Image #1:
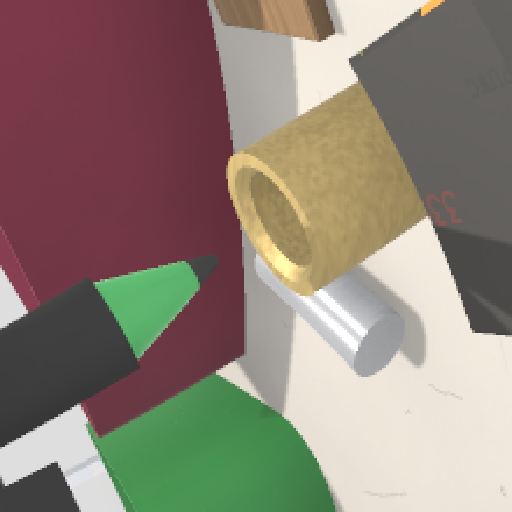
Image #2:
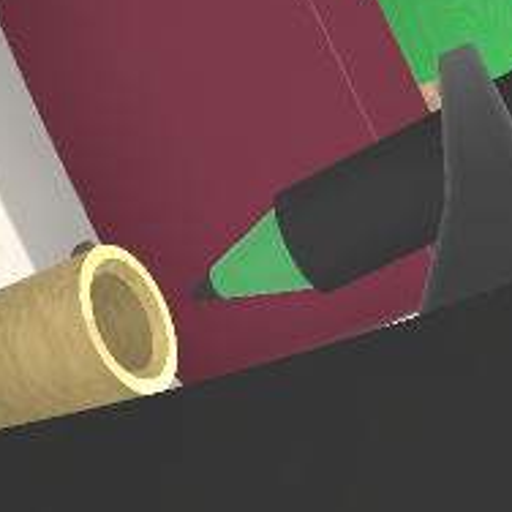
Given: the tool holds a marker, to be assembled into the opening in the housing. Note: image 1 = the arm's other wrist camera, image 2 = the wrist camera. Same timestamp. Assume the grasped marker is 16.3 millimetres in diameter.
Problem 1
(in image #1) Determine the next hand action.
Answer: Swing the marker's tail end 3° towards the camera, pivoting on its leading end. Then push it straight in.
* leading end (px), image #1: (216,258)
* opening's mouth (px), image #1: (272,225)
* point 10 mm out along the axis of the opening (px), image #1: (225,254)
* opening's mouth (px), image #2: (131,318)
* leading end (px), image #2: (192,295)
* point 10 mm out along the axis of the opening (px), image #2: (182,298)
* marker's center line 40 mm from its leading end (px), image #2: (428,180)
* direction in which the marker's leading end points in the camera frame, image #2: [-0.87, 0.47, 0.18]
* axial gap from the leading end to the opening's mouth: 11.8 mm
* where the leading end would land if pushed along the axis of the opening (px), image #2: (131,319)
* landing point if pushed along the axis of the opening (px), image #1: (272,224)
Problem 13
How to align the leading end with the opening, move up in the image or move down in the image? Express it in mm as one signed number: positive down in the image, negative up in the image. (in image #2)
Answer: -0.1
